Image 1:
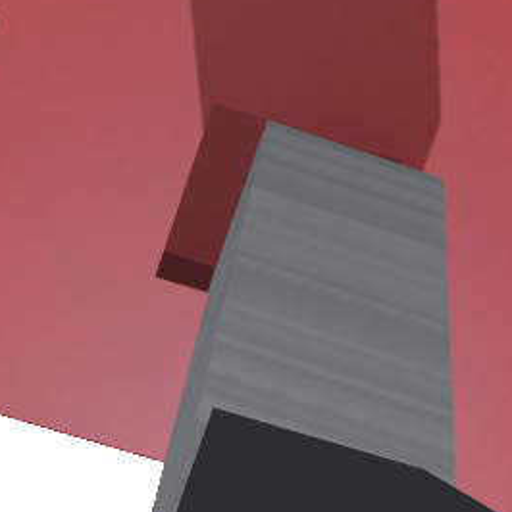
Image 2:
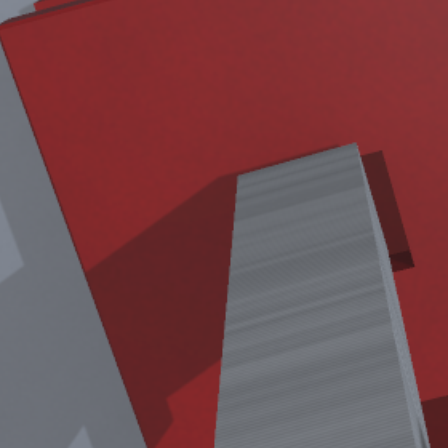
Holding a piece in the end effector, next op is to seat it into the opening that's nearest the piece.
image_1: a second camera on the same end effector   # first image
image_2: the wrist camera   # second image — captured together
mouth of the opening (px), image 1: (276, 219)
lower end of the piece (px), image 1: (326, 226)
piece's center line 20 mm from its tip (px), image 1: (307, 384)
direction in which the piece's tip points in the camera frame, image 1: [0.09, -0.27, 0.96]
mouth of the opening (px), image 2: (336, 225)
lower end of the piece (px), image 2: (313, 211)
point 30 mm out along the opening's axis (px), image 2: (324, 380)
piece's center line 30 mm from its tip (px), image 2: (327, 385)
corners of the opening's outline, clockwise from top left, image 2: (256, 182), (382, 150), (414, 267), (292, 297)
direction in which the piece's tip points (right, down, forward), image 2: [-0.08, -0.29, 0.95]
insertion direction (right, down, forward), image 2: [0.00, -0.23, 0.97]
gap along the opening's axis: 0.24 cm
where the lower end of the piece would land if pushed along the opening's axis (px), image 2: (315, 202)
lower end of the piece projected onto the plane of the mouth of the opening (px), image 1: (325, 212)

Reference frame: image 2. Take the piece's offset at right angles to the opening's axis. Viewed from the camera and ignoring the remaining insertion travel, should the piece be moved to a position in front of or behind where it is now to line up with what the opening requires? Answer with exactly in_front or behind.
behind

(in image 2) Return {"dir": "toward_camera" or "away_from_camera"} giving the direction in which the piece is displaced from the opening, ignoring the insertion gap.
{"dir": "toward_camera"}

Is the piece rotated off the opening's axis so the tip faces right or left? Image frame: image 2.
left

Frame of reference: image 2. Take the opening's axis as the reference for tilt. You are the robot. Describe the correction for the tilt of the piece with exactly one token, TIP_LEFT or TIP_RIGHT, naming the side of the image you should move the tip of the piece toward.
TIP_RIGHT

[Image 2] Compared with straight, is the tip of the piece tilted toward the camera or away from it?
The tip is tilted 3° toward the camera.

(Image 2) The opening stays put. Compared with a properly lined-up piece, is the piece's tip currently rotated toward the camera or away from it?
The tip is rotated 3° toward the camera.
